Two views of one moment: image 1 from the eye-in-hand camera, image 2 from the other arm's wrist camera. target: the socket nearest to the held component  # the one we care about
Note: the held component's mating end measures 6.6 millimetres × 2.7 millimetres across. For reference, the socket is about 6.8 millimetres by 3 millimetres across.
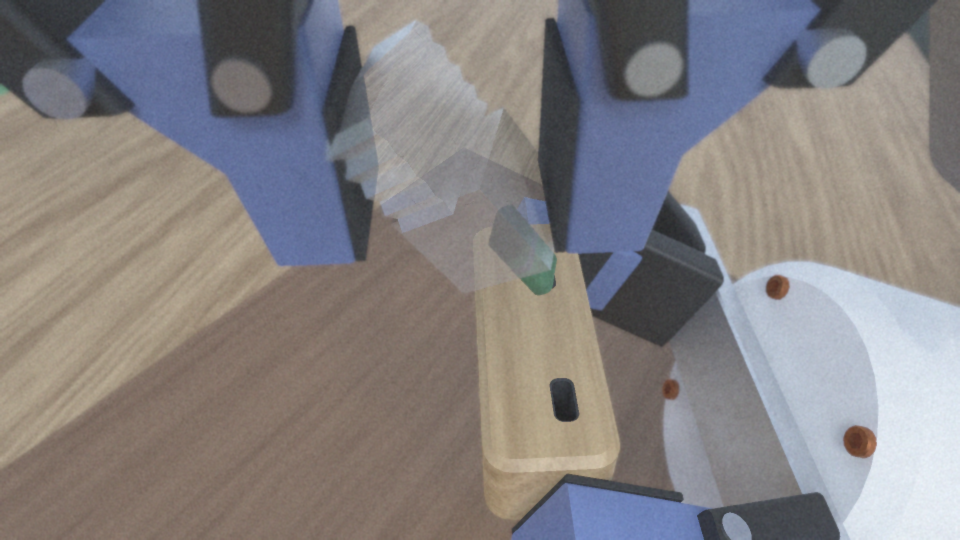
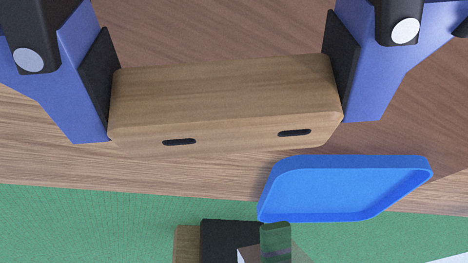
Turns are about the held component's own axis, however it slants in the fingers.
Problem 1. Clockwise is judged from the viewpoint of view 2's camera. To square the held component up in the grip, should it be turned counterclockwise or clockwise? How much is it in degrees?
17° clockwise

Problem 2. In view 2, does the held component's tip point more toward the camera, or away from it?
toward

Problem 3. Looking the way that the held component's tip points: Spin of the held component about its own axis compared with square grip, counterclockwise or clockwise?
clockwise
